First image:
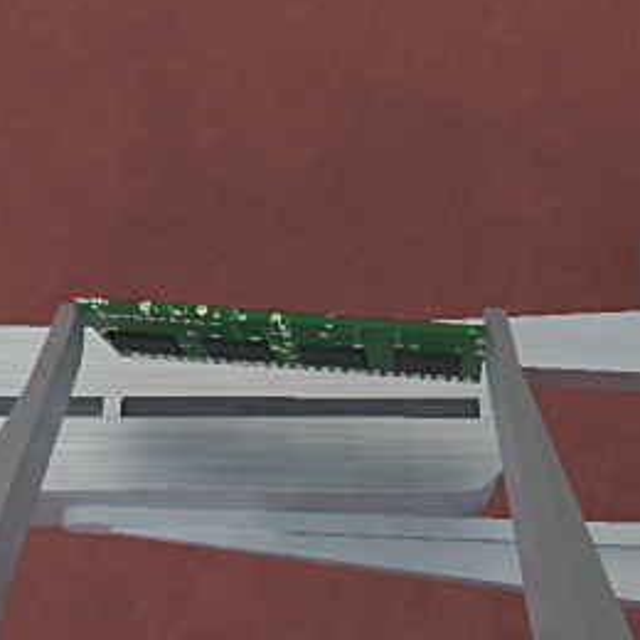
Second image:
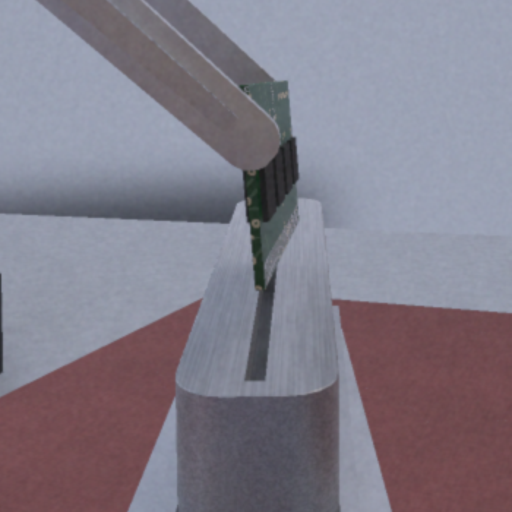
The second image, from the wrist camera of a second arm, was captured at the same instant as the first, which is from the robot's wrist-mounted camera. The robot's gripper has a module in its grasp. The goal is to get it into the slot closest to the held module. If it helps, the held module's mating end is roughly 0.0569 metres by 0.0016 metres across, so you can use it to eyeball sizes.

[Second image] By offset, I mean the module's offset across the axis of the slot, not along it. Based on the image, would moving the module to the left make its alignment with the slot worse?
No
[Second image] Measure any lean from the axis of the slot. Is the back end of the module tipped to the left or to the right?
left
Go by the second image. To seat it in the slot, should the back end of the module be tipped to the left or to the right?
right
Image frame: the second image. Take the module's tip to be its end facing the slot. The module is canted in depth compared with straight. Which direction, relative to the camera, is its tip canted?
Toward the camera
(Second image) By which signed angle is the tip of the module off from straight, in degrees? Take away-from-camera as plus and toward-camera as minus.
-4°
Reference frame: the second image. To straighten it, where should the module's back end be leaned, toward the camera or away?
It should be leaned toward the camera.
